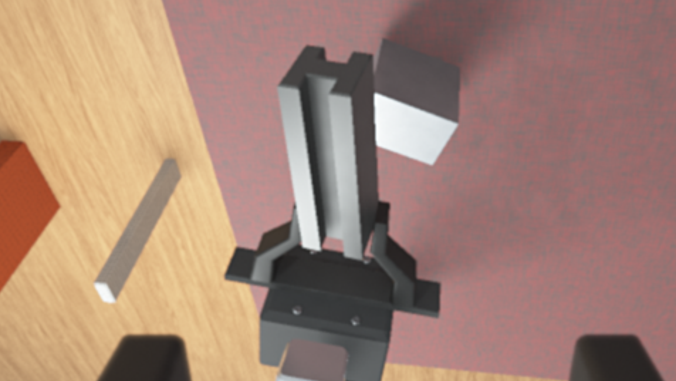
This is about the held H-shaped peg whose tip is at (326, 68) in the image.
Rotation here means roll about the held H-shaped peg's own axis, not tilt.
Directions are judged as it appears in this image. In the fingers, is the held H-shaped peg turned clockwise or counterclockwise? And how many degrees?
Clockwise, 9°
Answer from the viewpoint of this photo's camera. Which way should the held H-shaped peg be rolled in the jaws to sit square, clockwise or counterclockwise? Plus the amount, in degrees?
Counterclockwise, 9°
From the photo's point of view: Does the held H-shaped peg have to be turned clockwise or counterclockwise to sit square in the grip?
Counterclockwise
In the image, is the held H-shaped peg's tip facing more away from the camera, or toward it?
Toward
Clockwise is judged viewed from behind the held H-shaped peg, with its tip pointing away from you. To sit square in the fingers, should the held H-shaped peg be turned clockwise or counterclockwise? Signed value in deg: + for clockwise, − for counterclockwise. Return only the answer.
9
